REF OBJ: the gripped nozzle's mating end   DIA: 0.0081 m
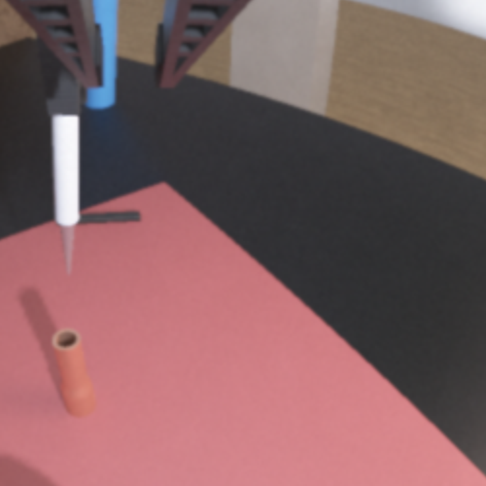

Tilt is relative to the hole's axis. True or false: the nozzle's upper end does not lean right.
false
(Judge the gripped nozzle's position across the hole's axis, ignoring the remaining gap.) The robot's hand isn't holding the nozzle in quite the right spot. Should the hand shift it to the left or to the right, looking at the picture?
It should shift it to the left.
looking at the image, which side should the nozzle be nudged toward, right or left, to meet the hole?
left
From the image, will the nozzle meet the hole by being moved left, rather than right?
Yes
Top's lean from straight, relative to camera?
5° away from the camera.
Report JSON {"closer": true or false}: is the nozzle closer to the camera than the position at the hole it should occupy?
{"closer": false}
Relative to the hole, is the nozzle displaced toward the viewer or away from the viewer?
Away from the viewer
